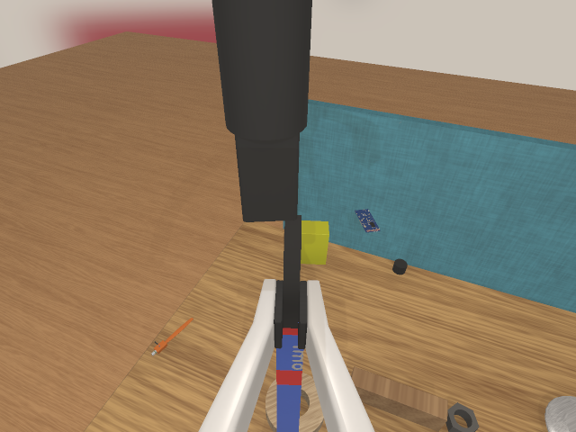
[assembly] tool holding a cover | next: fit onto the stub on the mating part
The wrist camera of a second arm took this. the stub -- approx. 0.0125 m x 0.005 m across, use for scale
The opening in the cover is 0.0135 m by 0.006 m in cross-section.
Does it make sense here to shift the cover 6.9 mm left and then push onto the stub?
No. That move goes the wrong way. Swing the cover's rear end 5° away from the camera, pivoting on its leading end. Turn it 6° clockwise, as seen from its rear end. Move the cover 6.9 mm right. Then guide it straight on.
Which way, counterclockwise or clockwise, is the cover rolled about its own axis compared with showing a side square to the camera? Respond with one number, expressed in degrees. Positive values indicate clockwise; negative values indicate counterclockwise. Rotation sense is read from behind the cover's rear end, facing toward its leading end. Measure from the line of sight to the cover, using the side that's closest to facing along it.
-1
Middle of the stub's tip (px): (293, 226)
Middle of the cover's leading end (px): (269, 197)
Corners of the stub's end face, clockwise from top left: (285, 214), (301, 215), (301, 239), (283, 239)
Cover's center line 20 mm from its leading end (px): (266, 131)
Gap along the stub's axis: 10.2 mm
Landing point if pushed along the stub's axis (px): (269, 226)
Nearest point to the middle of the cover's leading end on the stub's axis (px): (293, 197)
